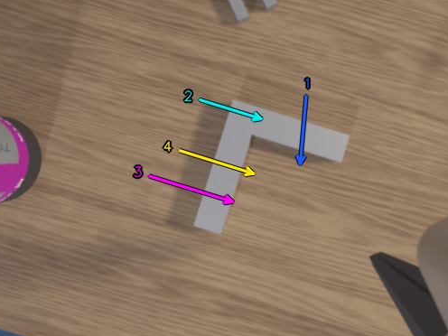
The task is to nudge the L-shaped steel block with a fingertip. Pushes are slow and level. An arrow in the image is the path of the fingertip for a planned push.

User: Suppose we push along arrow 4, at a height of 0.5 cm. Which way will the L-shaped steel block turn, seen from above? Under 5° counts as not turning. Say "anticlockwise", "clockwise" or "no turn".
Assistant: anticlockwise
